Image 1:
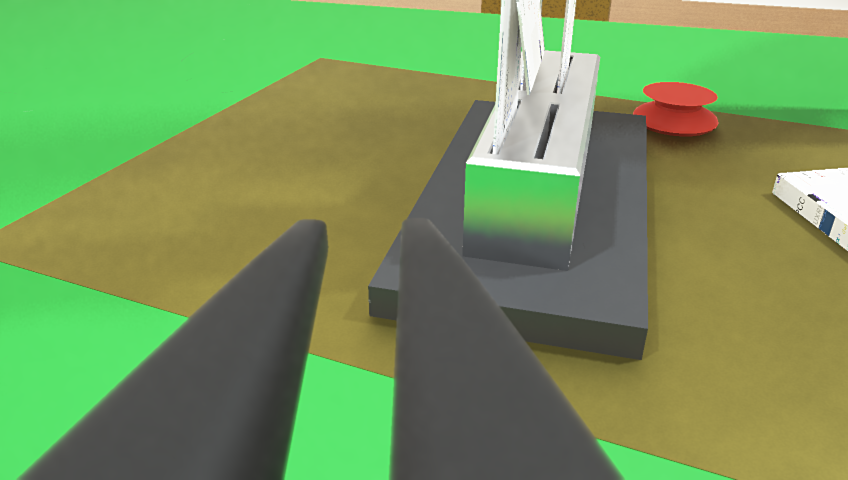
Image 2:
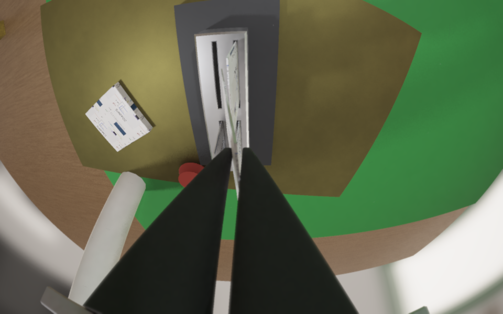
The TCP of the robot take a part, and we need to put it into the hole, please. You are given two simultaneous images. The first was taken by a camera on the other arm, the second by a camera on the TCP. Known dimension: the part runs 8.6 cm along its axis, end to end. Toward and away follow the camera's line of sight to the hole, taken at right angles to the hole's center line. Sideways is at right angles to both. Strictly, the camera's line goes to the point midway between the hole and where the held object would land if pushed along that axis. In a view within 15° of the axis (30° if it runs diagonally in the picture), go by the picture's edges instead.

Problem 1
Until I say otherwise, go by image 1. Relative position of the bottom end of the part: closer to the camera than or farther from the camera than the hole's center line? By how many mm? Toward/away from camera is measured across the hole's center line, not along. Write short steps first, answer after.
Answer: Image 1: tip at (536, 71), hole at (547, 128)
Image 2: tip at (224, 103), hole at (216, 77)
Let g be the gap along the axis, d the offset away from image 1's camera, and s the offset to the right in image 1
s ≈ -5.9 mm
In image 1 it looks 21.0 mm out along the axis: 0.93 g + 0.37 d = 21.0
In image 2 it looks 15.1 mm out along the axis: 0.36 g + 0.77 d + 0.53 s = 15.1
Solving: g = 16.2 mm, d = 16.1 mm
=> Farther, 16.1 mm
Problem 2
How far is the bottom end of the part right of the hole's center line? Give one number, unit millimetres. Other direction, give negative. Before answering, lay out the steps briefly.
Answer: Tip at (536, 71), hole at (547, 128)
Gap along the axis ≈ 16.2 mm
Pushed straight in, it lands at (533, 111)
Its miss has a component of 15.5 px left
Scale that way ≈ 2.64 px/mm
Offset = 15.5 / 2.64 = 5.9 mm
=> -5.9
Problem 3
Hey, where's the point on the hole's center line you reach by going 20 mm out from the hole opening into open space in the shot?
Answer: (552, 75)
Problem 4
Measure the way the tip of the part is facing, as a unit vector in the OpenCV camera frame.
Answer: [0.18, 0.86, 0.47]
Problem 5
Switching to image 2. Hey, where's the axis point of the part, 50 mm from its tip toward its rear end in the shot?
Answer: (231, 144)
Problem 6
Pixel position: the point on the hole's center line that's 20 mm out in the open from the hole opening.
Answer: (212, 86)
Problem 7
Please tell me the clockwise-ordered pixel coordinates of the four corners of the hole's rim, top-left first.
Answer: (211, 42), (216, 41), (221, 108), (217, 108)
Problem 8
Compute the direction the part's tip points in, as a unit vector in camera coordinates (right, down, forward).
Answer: [-0.18, -0.63, 0.75]
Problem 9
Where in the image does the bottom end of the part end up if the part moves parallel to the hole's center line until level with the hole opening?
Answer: (227, 94)
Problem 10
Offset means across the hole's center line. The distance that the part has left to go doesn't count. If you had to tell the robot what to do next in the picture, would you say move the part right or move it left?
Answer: I'd say move it left.
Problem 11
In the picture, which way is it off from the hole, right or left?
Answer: right
